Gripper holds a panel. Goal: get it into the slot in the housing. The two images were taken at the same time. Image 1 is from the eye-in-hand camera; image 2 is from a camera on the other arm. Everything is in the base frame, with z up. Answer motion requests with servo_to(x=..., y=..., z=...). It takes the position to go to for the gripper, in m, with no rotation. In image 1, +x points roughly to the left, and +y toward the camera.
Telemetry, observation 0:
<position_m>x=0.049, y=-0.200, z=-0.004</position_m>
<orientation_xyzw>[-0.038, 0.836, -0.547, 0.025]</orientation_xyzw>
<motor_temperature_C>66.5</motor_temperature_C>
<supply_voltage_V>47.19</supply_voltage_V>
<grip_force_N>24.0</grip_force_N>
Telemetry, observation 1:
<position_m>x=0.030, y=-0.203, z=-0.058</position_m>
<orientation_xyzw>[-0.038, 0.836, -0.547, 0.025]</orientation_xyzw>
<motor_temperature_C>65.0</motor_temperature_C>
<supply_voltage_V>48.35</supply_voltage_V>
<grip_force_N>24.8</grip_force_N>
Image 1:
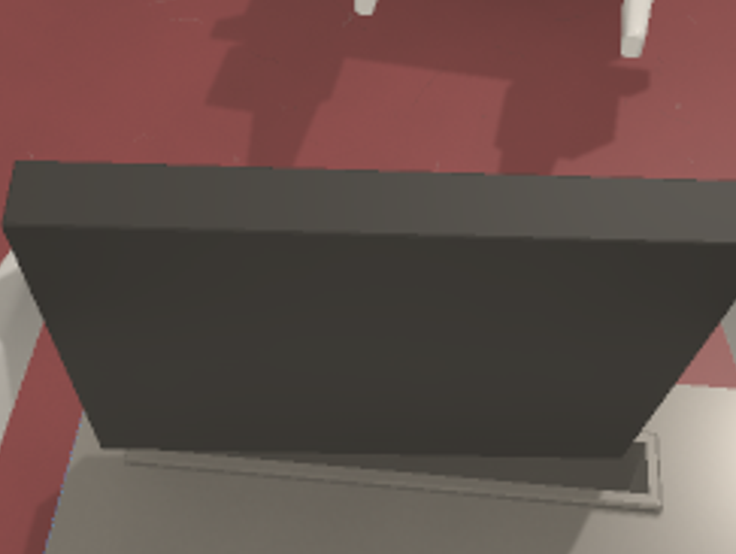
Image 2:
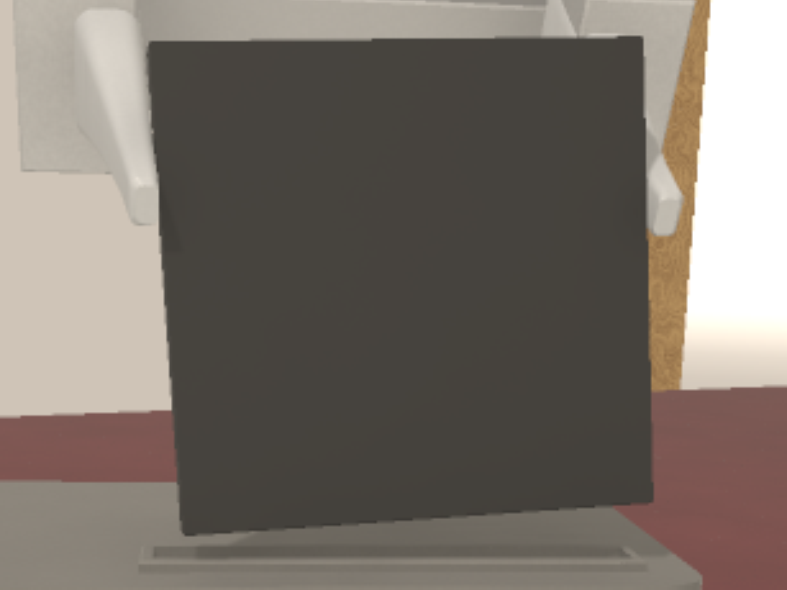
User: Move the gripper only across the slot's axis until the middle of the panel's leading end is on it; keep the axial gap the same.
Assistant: servo_to(x=0.026, y=-0.203, z=-0.058)
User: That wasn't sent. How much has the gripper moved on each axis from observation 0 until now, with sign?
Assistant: x=-0.019, y=-0.003, z=-0.054
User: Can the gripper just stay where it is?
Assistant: servo_to(x=0.030, y=-0.203, z=-0.058)
